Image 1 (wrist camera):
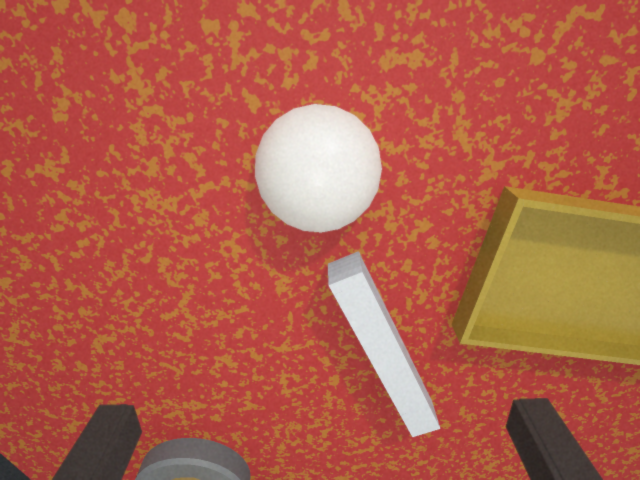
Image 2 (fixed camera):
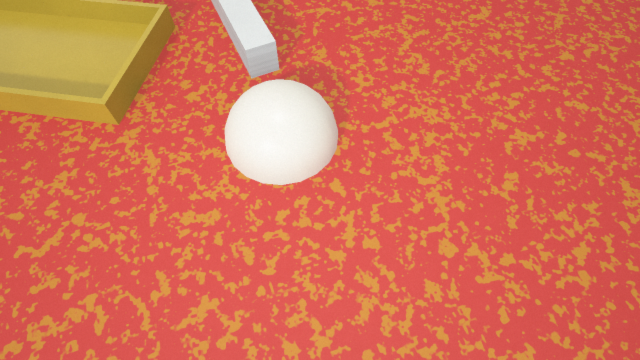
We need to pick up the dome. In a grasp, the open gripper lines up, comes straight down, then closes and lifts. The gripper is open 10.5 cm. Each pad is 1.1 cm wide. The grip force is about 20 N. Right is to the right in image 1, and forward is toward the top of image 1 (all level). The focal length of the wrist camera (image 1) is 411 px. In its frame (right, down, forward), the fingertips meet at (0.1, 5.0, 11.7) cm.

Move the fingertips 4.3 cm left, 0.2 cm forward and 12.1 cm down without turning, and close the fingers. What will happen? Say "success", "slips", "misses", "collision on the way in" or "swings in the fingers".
collision on the way in
